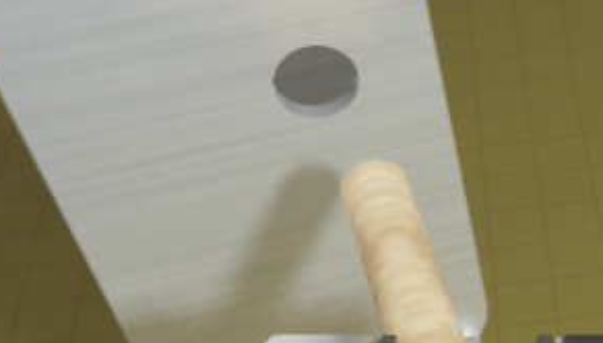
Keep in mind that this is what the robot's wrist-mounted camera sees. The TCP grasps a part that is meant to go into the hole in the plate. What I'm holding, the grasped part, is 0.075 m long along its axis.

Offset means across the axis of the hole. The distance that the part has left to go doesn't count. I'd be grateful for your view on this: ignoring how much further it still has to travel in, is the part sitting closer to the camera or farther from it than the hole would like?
farther
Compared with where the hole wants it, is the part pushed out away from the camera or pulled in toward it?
Pushed out
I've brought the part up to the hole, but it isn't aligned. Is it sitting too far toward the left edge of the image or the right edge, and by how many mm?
The right edge, 2.7 mm
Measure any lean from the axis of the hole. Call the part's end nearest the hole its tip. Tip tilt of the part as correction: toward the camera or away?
As correction, the tip should be tilted 1.6° away from the camera.
